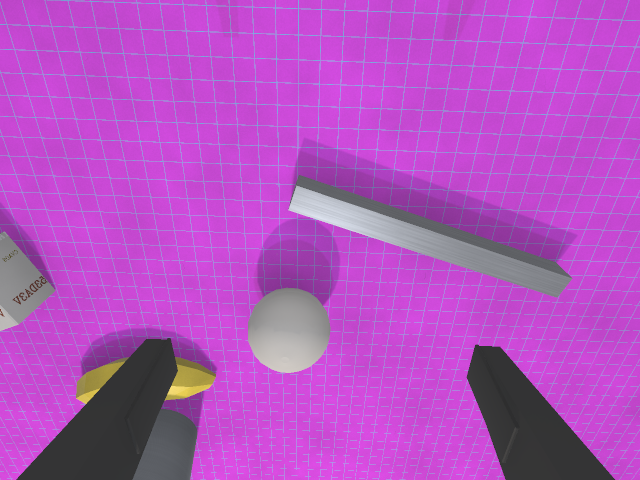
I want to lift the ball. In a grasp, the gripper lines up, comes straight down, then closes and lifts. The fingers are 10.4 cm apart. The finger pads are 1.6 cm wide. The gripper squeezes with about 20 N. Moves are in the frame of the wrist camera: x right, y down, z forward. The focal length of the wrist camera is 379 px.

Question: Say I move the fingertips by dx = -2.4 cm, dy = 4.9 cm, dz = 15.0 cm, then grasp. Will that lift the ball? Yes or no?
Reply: No

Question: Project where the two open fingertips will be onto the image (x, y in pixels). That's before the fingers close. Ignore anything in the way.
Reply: (219, 360) and (358, 363)

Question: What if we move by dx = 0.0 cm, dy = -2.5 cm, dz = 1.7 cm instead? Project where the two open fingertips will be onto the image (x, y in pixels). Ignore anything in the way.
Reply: (190, 279) and (453, 284)

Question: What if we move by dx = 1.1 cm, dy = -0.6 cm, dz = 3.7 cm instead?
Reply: (231, 316) and (462, 321)

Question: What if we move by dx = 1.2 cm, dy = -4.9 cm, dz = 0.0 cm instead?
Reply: (207, 215) and (503, 220)

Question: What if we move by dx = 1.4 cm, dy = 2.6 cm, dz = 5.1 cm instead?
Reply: (244, 375) and (458, 380)

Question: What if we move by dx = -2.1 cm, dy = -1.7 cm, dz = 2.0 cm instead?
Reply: (141, 297) and (398, 302)

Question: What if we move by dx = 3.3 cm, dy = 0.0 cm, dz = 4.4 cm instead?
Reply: (280, 326) and (502, 330)

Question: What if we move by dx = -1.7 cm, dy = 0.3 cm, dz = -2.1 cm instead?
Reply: (91, 386) and (440, 394)

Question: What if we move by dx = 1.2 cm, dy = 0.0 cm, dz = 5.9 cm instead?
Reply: (243, 319) and (448, 323)
